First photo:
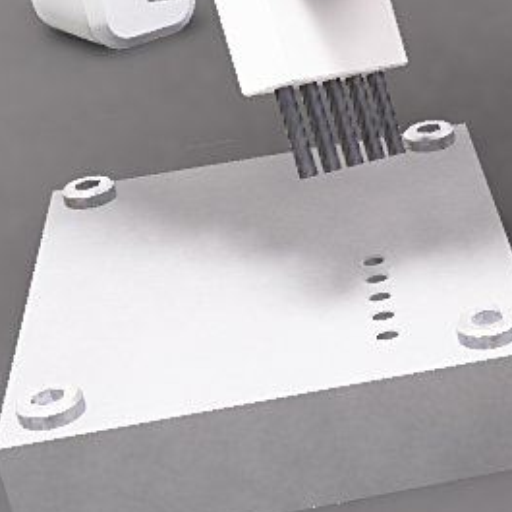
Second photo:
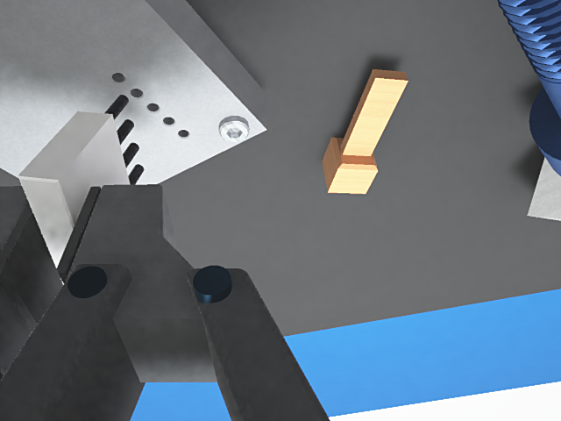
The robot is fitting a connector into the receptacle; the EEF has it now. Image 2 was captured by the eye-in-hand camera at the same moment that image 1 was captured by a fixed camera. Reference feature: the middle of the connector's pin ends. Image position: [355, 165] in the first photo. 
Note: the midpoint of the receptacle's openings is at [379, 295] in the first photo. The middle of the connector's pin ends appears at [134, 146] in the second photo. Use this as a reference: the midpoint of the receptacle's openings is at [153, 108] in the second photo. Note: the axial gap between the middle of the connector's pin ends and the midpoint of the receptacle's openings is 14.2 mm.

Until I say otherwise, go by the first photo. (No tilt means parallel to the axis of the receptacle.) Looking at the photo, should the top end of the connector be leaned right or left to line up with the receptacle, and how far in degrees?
Right, 6°
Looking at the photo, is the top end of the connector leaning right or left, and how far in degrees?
Left, 6°
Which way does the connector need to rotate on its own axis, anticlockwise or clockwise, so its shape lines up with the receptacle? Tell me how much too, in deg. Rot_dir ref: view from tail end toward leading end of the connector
29 deg anticlockwise
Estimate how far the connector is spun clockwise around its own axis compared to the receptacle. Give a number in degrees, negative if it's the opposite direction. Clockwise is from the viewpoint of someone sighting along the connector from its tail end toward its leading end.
+29
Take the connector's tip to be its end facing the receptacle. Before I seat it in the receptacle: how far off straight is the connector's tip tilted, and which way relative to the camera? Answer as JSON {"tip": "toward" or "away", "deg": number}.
{"tip": "toward", "deg": 21}
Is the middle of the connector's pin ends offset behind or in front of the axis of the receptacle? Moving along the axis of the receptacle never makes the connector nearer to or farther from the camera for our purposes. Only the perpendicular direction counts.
Behind
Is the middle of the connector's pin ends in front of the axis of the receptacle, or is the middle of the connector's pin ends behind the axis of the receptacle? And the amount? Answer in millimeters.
4.6 mm behind
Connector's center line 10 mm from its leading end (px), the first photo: [330, 78]
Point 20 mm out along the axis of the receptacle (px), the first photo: [349, 130]
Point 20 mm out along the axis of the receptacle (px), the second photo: [149, 182]
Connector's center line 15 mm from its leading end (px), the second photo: [101, 194]
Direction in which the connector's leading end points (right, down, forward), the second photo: [0.17, -0.64, 0.75]
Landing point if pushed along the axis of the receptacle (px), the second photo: [138, 95]
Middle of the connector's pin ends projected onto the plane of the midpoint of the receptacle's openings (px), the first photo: [376, 278]
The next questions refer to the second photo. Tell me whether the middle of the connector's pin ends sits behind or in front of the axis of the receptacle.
In front
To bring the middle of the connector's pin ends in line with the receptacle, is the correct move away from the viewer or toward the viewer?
Away
